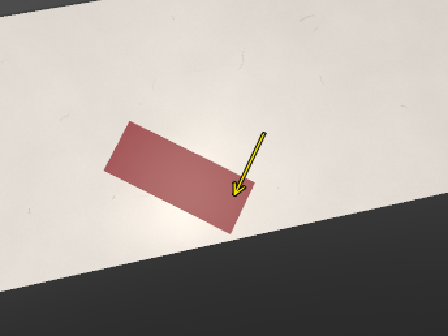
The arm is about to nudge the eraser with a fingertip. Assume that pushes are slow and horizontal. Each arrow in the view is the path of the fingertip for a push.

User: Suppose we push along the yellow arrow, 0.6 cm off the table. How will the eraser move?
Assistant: It slides, and turns clockwise by about 25° (seen from above).

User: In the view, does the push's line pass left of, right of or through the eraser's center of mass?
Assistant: Right of it

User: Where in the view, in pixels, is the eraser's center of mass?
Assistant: [179, 177]

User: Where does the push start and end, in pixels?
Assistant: From [264, 133] to [234, 194]
